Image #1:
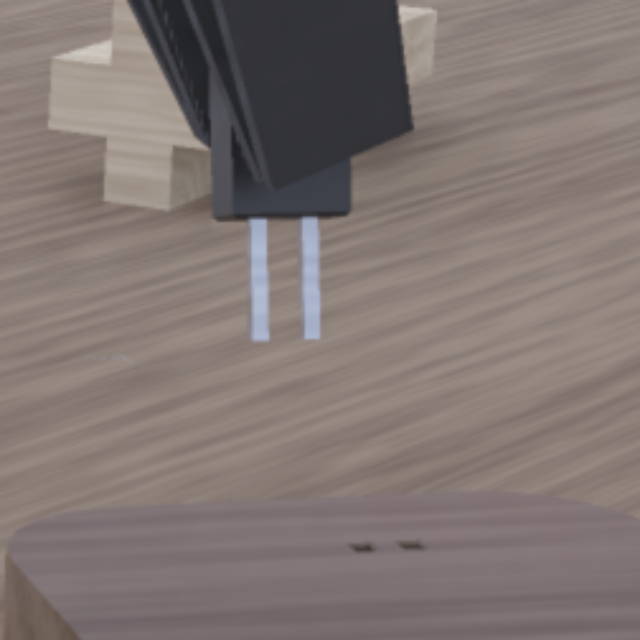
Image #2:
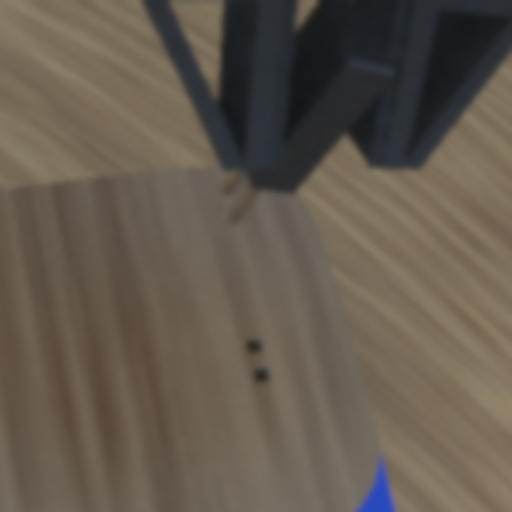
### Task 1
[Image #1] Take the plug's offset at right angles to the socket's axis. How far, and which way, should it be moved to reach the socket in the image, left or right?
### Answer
7.9 mm right

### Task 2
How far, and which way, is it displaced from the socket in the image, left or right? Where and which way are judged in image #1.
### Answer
7.9 mm left

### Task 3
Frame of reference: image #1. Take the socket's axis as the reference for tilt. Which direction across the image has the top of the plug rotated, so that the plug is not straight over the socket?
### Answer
Left

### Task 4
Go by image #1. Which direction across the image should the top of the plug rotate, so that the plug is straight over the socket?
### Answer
Right

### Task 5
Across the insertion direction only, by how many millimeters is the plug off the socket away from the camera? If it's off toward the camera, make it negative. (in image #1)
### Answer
-7.2 mm

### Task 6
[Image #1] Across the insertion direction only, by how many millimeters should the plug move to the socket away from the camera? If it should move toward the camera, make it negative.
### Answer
+7.2 mm

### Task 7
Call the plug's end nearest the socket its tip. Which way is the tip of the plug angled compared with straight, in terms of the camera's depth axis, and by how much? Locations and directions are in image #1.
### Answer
Toward the camera, 15°

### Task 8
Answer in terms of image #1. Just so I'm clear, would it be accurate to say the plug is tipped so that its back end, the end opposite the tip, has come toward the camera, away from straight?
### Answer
No
